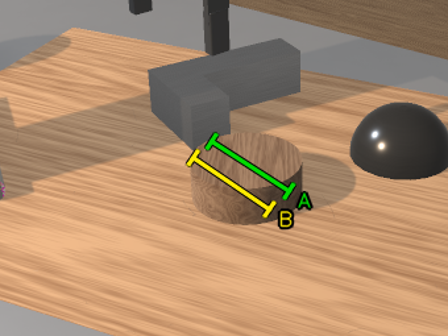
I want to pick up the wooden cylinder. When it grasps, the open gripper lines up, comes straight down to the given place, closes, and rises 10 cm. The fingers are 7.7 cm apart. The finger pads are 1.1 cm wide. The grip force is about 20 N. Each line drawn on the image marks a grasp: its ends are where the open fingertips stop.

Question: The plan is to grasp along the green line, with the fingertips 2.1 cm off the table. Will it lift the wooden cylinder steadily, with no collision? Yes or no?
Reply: Yes
